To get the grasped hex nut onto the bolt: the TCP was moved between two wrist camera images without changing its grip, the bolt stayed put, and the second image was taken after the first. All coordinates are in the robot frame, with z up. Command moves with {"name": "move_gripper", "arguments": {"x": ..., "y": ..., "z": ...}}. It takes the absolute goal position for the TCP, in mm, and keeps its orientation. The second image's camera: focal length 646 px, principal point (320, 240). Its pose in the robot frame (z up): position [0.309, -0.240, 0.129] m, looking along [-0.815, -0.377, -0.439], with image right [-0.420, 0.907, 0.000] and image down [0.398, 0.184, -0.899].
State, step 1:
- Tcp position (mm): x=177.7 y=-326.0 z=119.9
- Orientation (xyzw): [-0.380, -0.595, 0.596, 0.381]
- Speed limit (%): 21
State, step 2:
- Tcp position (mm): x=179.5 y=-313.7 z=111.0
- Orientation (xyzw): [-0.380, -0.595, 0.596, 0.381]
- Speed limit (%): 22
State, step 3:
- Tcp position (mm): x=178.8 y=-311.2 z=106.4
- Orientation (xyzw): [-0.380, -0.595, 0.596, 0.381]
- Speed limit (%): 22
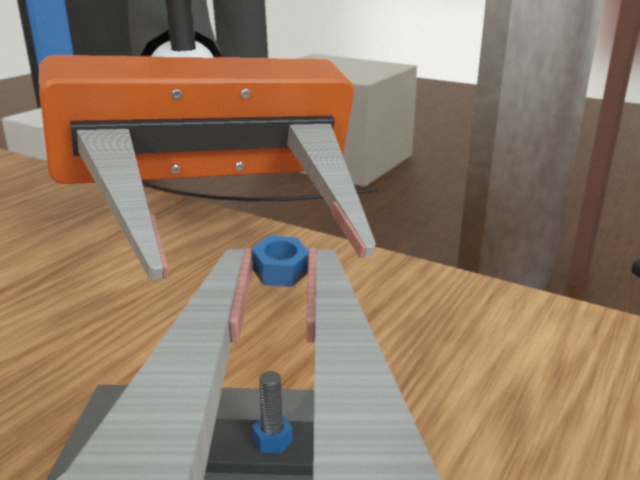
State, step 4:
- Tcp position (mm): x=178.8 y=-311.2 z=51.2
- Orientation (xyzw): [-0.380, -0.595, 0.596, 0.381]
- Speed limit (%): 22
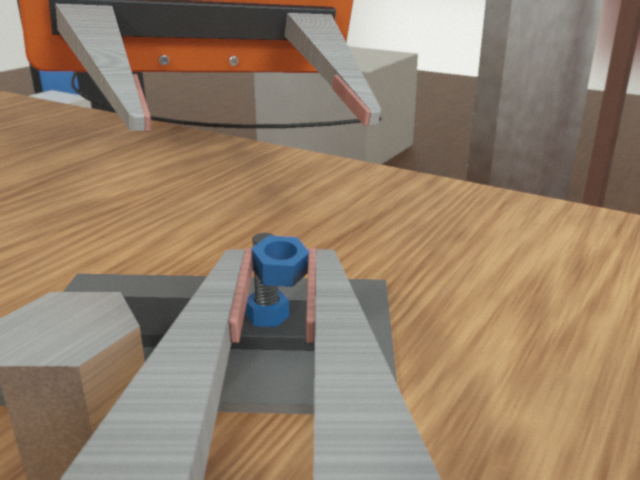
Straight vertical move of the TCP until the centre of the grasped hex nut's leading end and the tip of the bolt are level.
{"name": "move_gripper", "arguments": {"x": 178.8, "y": -311.2, "z": 42.4}}
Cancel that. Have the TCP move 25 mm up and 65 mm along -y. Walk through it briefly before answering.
Now at x=178.8 y=-311.2 z=51.2
Move by x=0.0 y=-65.0 z=25.0
x: 178.8 + 0.0 = 178.8
y: -311.2 - 65.0 = -376.2
z: 51.2 + 25.0 = 76.2
So: {"name": "move_gripper", "arguments": {"x": 178.8, "y": -376.2, "z": 76.2}}
